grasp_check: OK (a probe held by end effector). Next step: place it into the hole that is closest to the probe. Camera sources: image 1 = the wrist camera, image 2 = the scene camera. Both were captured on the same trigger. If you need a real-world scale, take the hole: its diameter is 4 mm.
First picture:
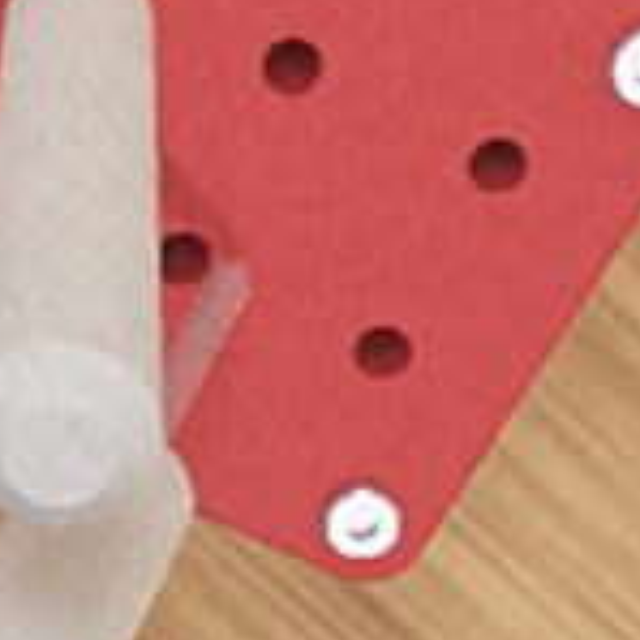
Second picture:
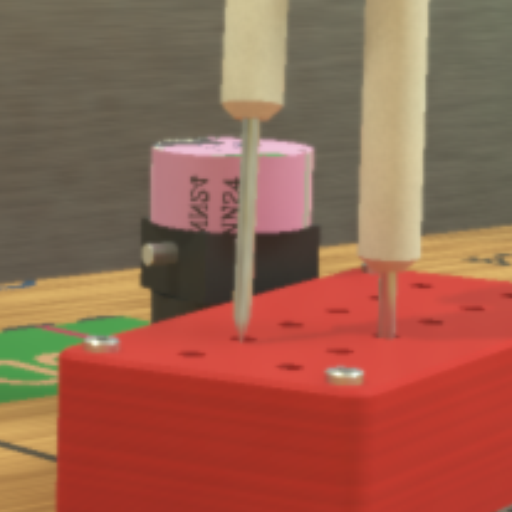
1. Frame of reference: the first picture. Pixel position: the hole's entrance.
[182, 259]
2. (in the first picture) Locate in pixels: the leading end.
[241, 263]
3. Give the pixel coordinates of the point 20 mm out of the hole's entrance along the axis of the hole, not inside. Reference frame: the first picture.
[188, 393]
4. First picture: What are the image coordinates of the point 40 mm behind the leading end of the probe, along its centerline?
[89, 541]
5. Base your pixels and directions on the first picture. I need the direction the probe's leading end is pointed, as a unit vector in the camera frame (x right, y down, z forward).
[0.29, -0.42, 0.86]
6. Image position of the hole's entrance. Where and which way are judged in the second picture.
[242, 339]
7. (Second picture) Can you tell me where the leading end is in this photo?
[240, 342]
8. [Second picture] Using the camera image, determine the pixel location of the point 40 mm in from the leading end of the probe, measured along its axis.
[253, 64]
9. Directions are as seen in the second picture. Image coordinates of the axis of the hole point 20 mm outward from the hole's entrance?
[246, 200]
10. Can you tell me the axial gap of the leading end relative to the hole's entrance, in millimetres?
0.2 mm
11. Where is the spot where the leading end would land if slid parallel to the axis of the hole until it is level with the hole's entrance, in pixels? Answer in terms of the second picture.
[240, 343]
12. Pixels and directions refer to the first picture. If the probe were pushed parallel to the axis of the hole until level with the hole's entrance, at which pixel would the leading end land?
[241, 262]
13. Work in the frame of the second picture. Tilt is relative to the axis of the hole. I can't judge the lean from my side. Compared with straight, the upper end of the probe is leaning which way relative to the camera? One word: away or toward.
away
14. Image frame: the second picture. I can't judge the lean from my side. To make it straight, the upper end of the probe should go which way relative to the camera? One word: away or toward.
toward
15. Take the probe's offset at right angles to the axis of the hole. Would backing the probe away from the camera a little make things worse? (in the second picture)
No
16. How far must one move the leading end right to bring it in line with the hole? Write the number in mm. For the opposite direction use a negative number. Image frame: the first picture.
-3.9
